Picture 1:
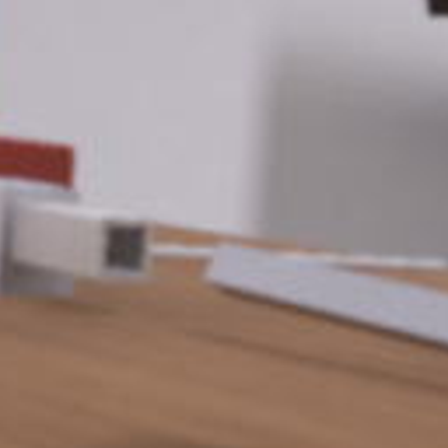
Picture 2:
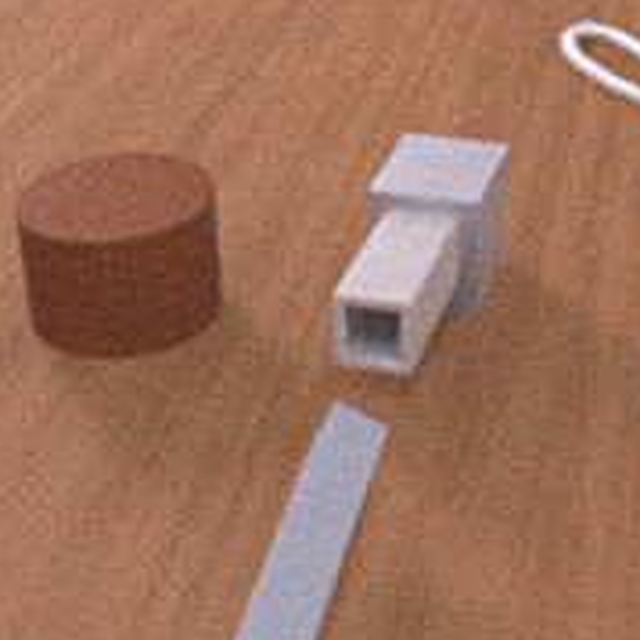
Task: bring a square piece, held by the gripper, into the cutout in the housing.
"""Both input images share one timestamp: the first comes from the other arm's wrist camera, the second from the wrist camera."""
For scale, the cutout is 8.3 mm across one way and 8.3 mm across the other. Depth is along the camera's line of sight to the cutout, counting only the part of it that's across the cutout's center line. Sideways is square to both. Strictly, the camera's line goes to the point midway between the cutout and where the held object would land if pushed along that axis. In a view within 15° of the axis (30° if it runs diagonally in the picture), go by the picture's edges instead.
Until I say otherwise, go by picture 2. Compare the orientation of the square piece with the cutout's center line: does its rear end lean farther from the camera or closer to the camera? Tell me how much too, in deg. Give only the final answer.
Farther, 0.7°
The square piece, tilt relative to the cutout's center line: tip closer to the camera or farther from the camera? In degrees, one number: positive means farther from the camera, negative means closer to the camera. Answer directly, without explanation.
-0.7
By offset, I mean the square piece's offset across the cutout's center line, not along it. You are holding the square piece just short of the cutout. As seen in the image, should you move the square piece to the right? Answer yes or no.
No
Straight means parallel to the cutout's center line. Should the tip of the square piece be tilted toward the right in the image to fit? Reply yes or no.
yes
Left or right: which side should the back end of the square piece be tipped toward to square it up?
Left
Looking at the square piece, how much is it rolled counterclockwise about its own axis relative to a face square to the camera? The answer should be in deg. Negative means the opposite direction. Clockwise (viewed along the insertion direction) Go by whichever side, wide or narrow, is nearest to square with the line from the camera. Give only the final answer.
-7.5
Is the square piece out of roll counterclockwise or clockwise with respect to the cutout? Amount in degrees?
Clockwise, 25.9°
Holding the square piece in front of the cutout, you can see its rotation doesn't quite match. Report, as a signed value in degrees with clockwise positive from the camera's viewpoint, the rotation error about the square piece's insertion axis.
+25.9 degrees
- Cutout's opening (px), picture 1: (125, 249)
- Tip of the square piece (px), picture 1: (225, 269)
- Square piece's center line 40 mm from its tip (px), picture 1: (400, 312)
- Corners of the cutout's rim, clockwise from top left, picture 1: (107, 226), (145, 227), (142, 272), (104, 272)
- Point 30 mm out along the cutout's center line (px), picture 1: (233, 271)
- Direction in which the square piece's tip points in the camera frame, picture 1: [-0.79, -0.21, 0.57]
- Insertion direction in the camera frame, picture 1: [-0.76, -0.17, 0.63]
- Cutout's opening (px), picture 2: (372, 334)
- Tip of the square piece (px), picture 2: (350, 433)
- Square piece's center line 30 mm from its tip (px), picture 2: (291, 591)
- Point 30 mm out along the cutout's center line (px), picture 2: (305, 455)
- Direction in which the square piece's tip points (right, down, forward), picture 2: [0.16, -0.67, 0.73]
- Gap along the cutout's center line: 23.3 mm
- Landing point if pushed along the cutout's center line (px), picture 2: (399, 341)
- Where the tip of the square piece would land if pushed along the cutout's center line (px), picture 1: (142, 252)
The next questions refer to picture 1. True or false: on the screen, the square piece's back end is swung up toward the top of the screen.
False
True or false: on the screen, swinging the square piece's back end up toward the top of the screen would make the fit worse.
False
